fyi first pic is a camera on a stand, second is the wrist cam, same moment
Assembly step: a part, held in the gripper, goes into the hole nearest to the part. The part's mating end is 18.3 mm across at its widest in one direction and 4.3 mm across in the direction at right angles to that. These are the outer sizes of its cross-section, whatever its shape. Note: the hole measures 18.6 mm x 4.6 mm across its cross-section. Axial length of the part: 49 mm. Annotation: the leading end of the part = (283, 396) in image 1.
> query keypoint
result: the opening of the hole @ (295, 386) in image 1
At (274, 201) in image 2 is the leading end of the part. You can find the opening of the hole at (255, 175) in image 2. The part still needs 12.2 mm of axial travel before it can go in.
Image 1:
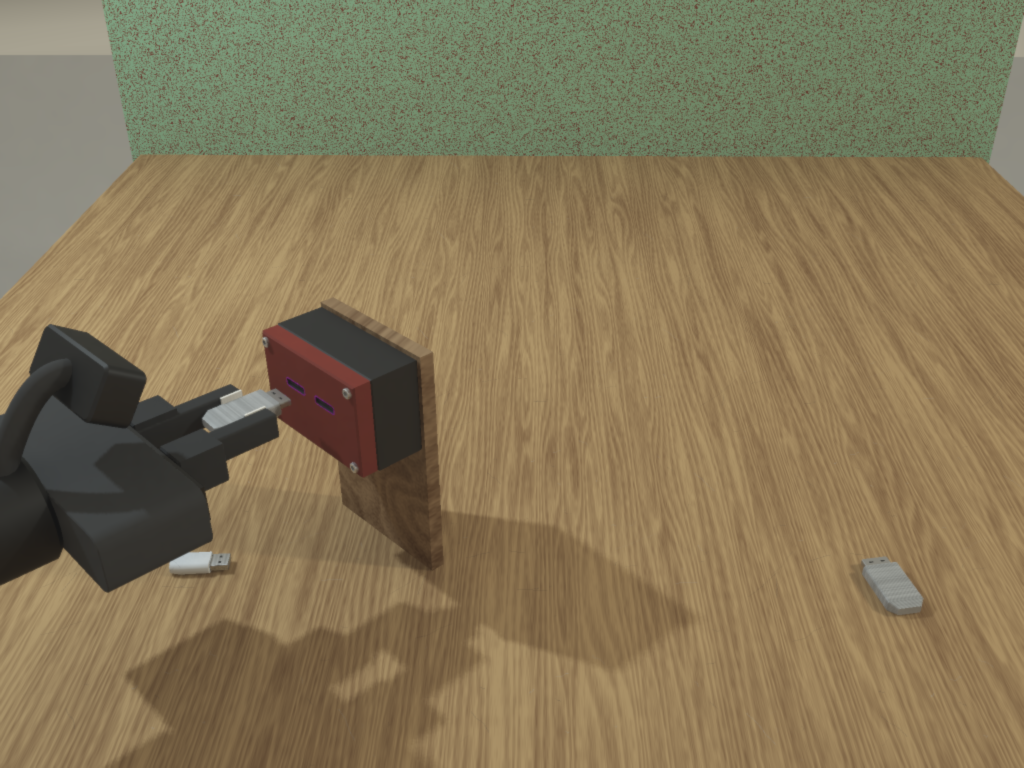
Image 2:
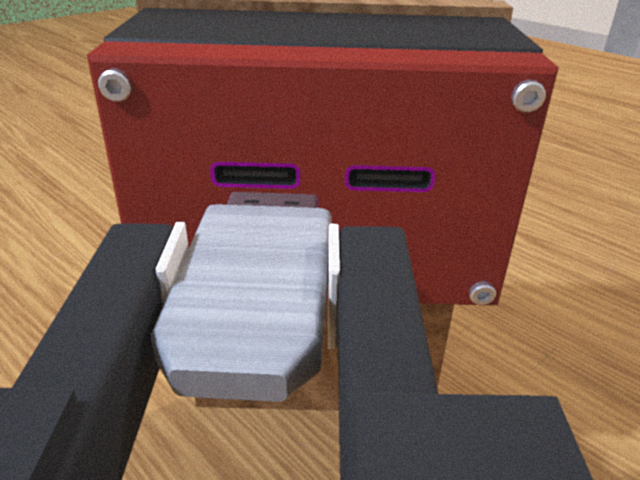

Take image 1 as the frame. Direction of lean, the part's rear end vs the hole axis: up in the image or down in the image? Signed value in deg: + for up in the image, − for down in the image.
+1
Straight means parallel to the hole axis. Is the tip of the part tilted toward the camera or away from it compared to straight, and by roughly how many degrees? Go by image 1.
Toward the camera, 3°
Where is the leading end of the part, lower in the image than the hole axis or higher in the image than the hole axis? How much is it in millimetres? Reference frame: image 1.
Lower, 2.8 mm
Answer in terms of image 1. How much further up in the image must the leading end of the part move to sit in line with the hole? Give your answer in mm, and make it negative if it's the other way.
+2.8
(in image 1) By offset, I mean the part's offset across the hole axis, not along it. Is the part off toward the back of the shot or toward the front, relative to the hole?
Toward the front
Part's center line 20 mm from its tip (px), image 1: (253, 408)
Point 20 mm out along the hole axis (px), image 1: (267, 398)
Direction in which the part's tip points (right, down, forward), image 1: [0.75, -0.35, 0.56]
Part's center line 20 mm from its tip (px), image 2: (260, 258)
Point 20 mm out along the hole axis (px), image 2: (244, 221)
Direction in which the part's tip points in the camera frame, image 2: [0.06, -0.56, 0.83]
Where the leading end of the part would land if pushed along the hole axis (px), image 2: (279, 175)
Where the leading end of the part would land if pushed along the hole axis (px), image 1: (300, 389)
